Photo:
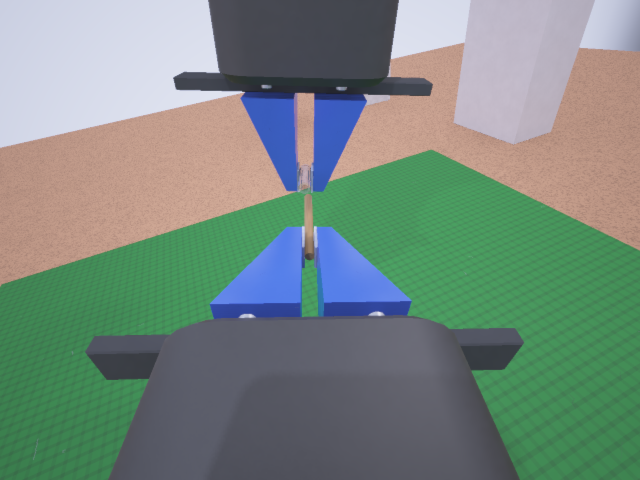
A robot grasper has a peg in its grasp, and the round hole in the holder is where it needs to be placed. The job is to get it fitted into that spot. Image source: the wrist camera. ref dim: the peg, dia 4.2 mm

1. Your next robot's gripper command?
Shift the peg 2.2 mm to the left and 3.1 mm toward the viewer. Then slide it straight in.
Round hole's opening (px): [304, 188]
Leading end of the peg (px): [308, 197]
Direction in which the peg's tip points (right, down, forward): [-0.04, -0.62, 0.78]
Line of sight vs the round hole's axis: 27°
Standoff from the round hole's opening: 4.6 mm
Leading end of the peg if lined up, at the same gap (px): [304, 192]
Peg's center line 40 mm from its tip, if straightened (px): [307, 240]
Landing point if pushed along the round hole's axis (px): [308, 193]
